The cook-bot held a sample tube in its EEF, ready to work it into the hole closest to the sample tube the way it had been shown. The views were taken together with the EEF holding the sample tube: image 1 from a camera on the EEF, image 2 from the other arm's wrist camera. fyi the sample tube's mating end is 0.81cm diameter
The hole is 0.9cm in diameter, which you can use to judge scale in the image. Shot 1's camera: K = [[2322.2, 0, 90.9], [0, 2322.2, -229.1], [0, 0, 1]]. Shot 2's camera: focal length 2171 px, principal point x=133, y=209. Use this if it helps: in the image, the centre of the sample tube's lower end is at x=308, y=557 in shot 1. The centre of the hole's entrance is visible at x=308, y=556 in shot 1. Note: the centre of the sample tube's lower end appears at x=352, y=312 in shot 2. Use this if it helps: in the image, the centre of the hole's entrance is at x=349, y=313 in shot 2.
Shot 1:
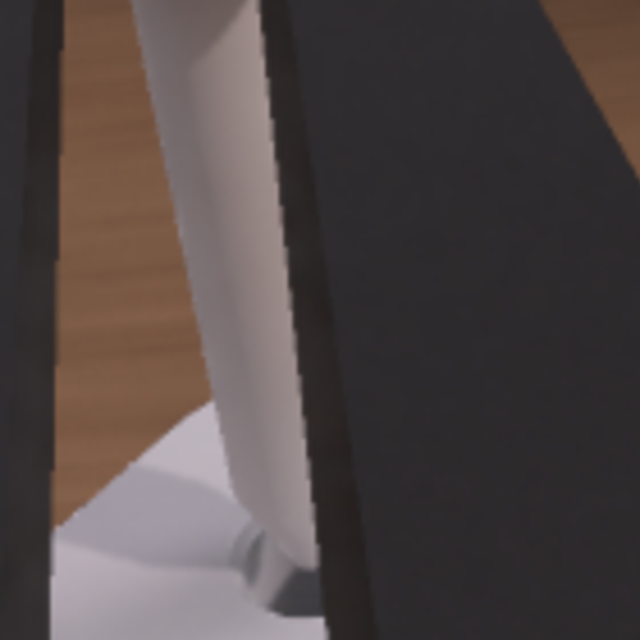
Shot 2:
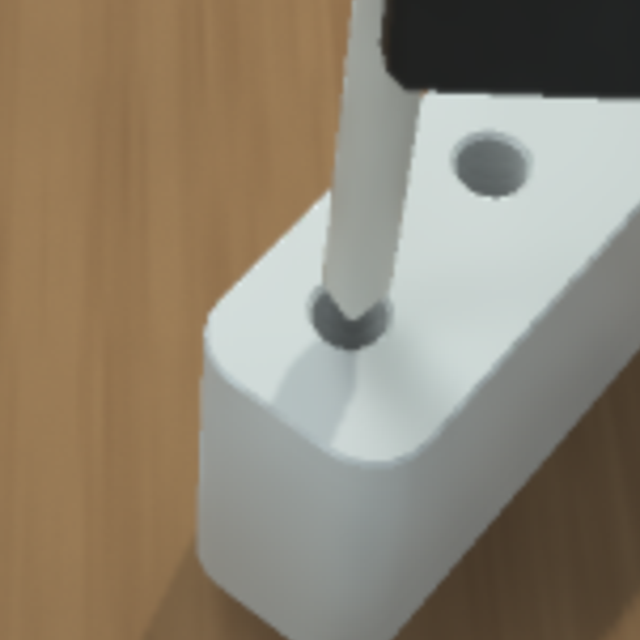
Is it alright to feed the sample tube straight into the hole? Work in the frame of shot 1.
Yes. It's lined up and straight, so guide it straight in.
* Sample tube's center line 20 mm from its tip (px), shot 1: x=264, y=322
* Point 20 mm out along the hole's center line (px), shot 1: x=263, y=321
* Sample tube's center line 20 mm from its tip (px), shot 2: x=366, y=209
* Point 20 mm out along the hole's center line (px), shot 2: x=363, y=210
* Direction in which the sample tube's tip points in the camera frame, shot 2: [0.00, 0.60, 0.80]
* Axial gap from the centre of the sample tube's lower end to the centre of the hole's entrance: 0 mm
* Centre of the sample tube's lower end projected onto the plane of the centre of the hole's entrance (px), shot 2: x=352, y=312
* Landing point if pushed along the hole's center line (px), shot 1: x=309, y=559
